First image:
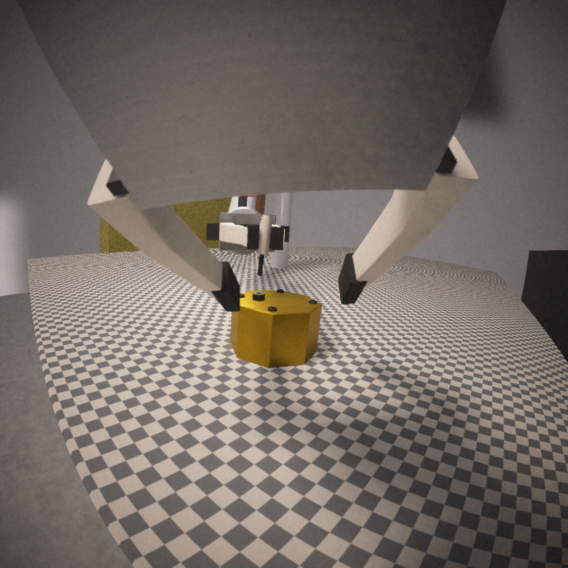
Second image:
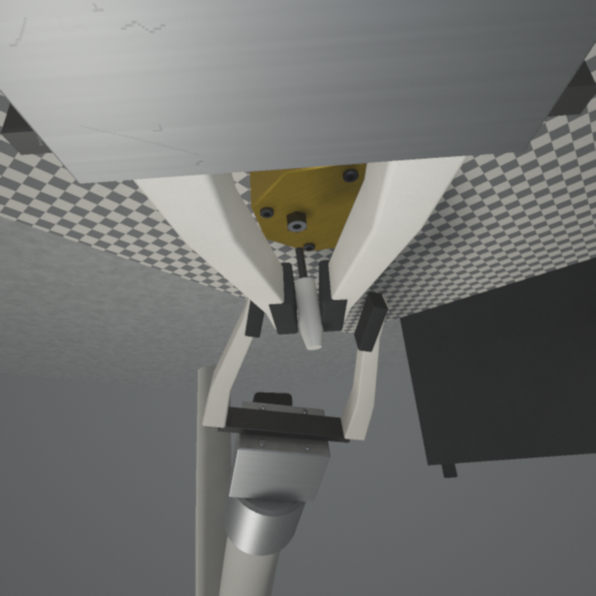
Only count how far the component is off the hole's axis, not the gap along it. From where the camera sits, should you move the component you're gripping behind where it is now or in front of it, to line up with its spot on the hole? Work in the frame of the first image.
In front

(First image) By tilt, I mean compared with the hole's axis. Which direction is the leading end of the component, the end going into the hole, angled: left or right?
left

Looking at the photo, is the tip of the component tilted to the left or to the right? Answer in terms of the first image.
To the left.
